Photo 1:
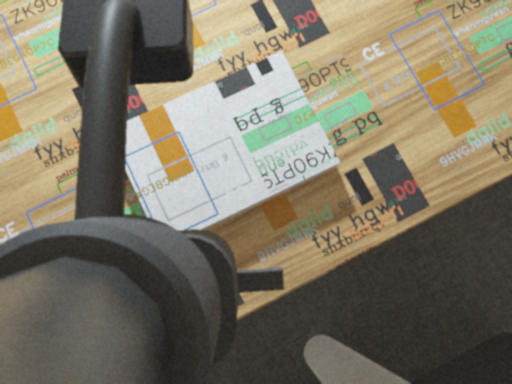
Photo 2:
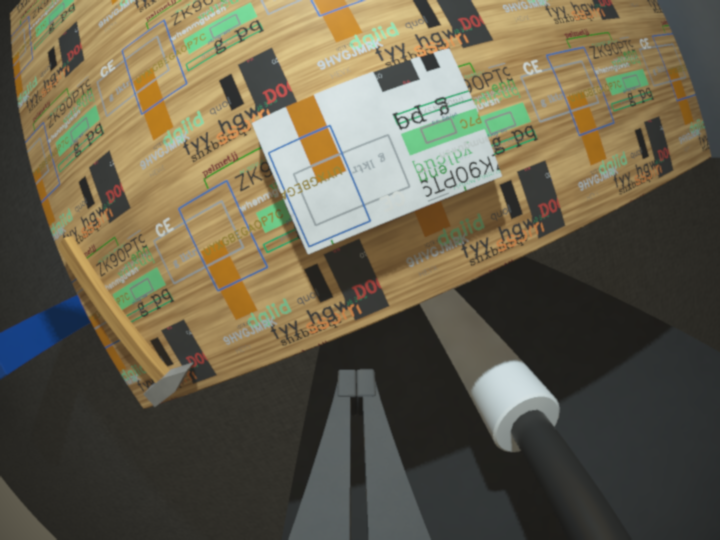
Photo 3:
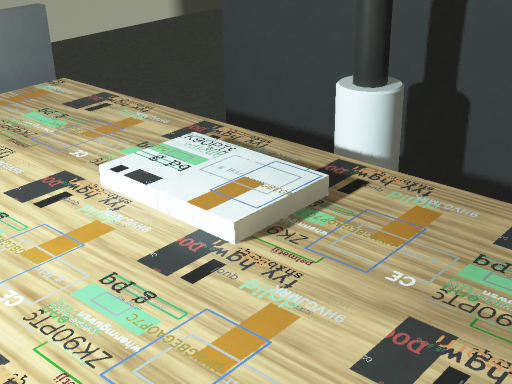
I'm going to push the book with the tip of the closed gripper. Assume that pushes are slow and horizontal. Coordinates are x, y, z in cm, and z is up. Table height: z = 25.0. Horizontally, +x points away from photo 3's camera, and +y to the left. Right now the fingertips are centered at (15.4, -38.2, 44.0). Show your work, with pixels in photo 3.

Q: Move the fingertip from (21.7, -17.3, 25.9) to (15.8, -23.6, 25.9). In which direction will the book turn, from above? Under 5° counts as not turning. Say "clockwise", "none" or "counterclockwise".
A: Center of mass: (211, 179)
Path: (128, 148) to (181, 168)
Looking along the push, its line passes 0.1 cm left of the center of mass.
That leaves almost no lever to turn it.
Answer: none
